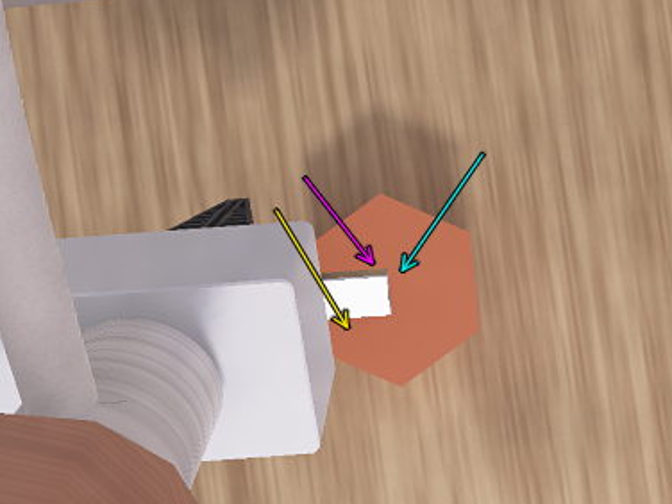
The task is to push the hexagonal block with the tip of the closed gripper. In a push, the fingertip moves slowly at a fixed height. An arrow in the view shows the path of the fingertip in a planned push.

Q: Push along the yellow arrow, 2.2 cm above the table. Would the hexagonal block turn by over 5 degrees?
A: Yes
